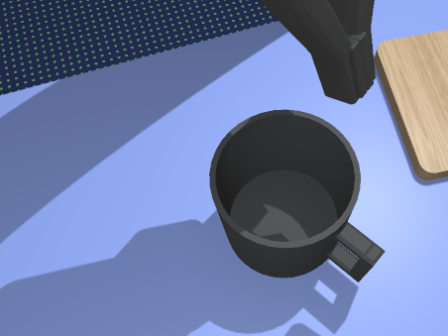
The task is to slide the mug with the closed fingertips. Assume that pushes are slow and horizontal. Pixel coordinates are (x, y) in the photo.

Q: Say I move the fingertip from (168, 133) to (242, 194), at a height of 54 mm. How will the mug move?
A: It slides, and turns counterclockwise by about 10° (seen from above).
